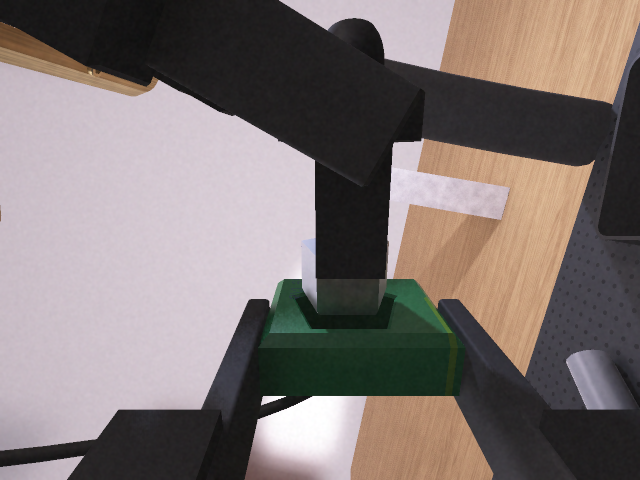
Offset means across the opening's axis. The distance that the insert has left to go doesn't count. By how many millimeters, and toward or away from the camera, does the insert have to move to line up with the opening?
2.7 mm toward the camera.

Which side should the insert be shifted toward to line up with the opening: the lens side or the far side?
the lens side

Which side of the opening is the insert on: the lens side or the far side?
the far side
